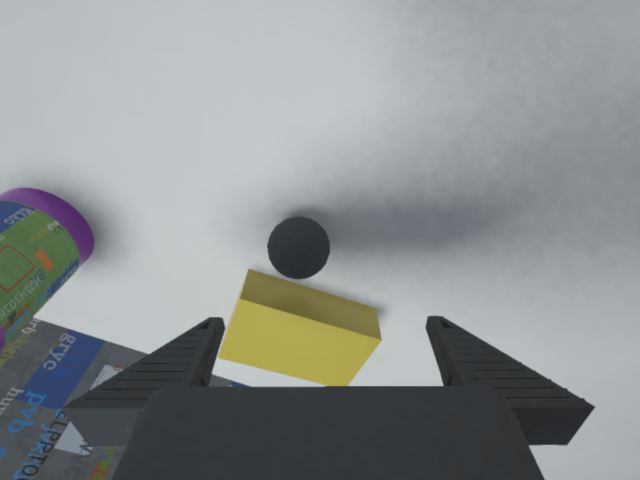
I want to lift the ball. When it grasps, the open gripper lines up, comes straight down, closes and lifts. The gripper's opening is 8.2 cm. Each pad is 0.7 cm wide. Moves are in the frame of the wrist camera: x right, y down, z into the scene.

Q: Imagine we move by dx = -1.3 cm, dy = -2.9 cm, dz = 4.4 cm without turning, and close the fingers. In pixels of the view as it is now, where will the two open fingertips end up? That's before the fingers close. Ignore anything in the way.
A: [222, 248] and [375, 247]

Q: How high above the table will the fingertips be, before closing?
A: 1.6 cm

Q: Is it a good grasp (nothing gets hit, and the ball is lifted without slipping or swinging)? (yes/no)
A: yes
